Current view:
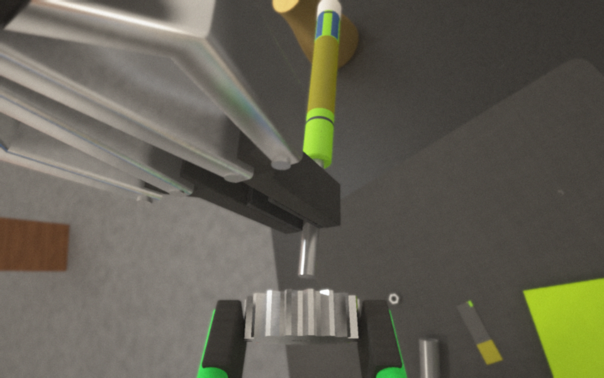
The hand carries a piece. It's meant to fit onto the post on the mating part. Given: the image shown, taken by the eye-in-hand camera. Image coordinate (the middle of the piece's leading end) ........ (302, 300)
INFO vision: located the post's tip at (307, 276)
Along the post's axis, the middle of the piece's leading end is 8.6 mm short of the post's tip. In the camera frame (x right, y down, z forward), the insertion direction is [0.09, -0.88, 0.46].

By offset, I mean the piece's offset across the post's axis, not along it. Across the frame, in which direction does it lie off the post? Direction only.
left

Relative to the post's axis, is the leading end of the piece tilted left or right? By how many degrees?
Left, 5 degrees

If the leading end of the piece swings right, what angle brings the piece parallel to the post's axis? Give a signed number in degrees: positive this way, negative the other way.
+5
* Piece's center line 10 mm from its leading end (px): (302, 330)
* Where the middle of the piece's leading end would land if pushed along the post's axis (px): (304, 276)
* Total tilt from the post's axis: 5 degrees
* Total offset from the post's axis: 1 mm
